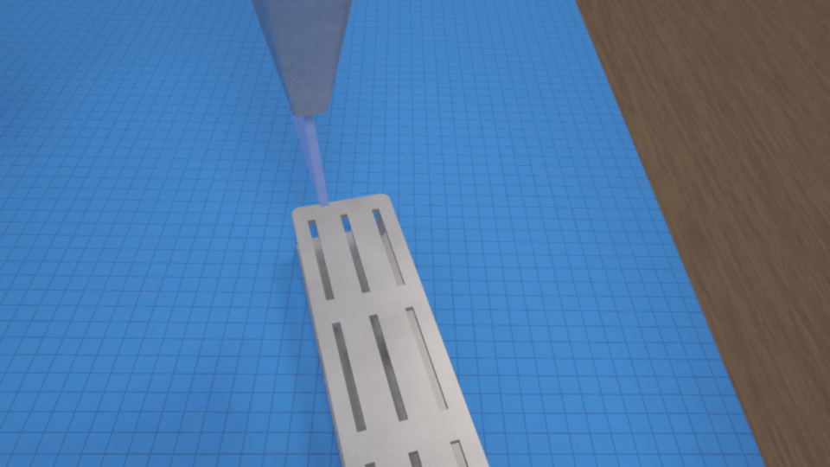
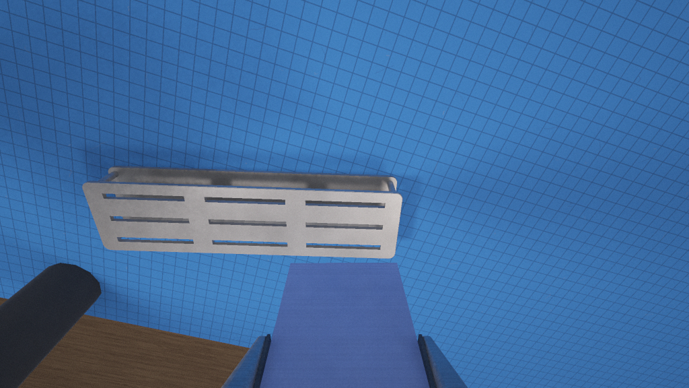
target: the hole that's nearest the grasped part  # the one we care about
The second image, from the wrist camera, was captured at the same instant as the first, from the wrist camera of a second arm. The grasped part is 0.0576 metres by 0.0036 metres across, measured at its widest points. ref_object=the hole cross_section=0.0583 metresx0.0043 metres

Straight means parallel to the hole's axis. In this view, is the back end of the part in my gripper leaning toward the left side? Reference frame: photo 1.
Yes

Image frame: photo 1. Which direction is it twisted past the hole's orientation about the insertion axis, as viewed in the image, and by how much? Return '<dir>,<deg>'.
counterclockwise,2
